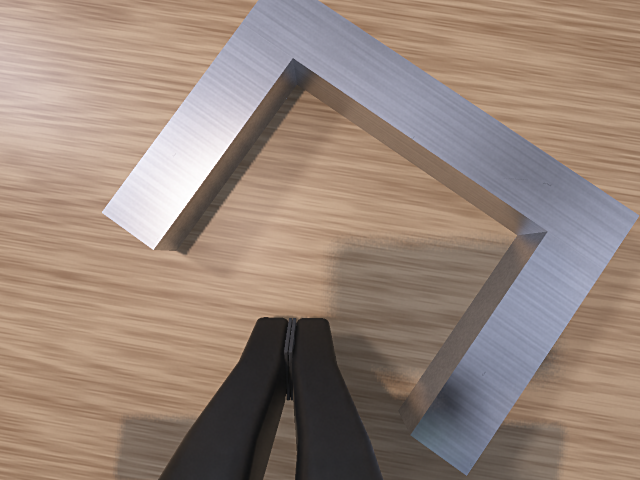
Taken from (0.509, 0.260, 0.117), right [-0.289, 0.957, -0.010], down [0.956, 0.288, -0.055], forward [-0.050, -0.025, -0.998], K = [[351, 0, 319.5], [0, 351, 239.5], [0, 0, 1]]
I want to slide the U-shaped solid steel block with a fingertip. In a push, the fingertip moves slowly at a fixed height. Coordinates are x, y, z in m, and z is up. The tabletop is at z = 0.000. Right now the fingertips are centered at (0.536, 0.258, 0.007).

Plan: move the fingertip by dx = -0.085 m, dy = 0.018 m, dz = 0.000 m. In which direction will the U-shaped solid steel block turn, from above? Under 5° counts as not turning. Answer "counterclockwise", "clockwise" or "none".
none
